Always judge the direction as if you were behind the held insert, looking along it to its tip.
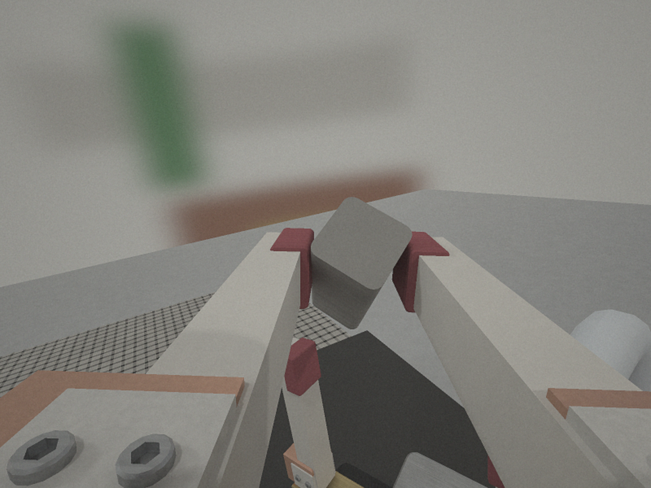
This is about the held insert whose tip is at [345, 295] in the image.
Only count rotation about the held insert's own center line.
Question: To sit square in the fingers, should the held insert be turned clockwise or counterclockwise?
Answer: Counterclockwise
